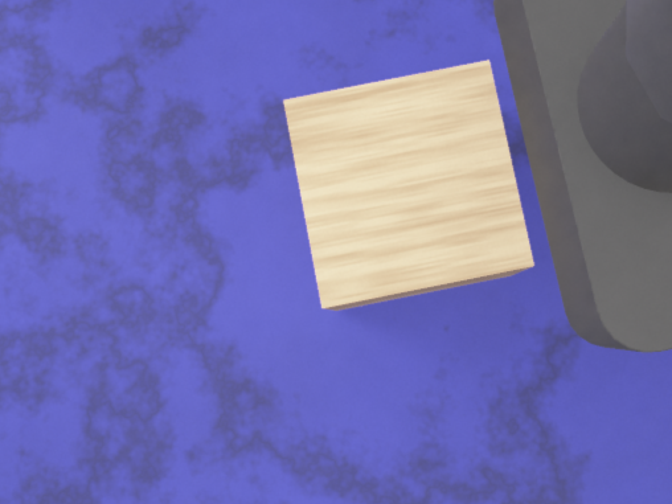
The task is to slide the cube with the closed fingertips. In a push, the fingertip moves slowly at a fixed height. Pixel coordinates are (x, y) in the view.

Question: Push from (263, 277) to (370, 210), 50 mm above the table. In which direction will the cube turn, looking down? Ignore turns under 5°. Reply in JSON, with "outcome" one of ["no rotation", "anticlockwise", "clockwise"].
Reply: {"outcome": "no rotation"}
